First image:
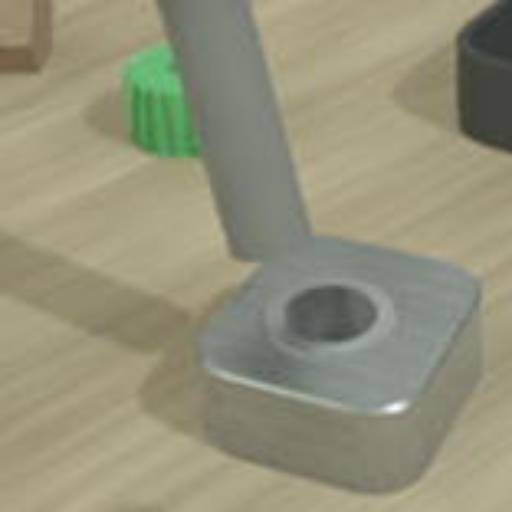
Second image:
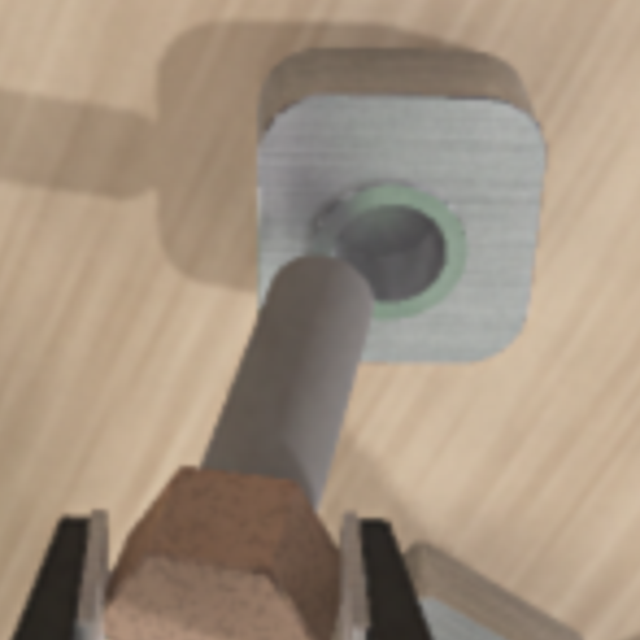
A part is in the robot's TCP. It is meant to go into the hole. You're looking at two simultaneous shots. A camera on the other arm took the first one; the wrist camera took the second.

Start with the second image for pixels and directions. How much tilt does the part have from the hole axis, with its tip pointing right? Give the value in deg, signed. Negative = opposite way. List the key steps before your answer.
Tip at [320, 301]
50 mm back along its center line: [235, 558]
If it were straight, that would be at [337, 563]
The difference has a component of 101.6 px left
At about 9.94 px/mm, that's 101.6 / 9.94 = 10.2 mm
Its back end leans asin(10.2 / 50) = 12° that way, so its tip points right
=> 12
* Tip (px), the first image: [270, 239]
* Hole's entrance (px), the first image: [329, 313]
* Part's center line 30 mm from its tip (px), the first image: [221, 68]
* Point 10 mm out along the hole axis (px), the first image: [326, 260]
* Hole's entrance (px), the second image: [390, 254]
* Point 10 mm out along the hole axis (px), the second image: [396, 293]
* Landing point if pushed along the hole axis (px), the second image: [317, 255]
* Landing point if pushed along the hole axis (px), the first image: [274, 301]
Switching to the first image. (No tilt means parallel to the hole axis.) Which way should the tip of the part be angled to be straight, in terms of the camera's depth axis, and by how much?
Away from the camera, 5°
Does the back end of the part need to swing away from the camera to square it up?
No
